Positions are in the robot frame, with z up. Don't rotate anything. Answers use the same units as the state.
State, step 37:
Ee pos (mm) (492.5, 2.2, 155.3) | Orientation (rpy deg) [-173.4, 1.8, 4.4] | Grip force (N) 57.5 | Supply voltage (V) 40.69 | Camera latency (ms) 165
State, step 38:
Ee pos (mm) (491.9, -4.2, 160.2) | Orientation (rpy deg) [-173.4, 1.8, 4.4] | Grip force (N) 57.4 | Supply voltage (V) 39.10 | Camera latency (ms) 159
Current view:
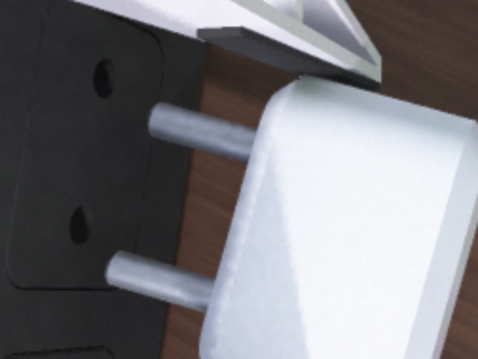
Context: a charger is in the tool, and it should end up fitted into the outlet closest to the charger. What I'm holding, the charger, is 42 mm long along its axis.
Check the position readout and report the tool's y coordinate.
-4.2 mm
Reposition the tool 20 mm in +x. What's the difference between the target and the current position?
(20.0, 0.0, 0.0)
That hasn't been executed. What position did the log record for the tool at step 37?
(492.5, 2.2, 155.3)
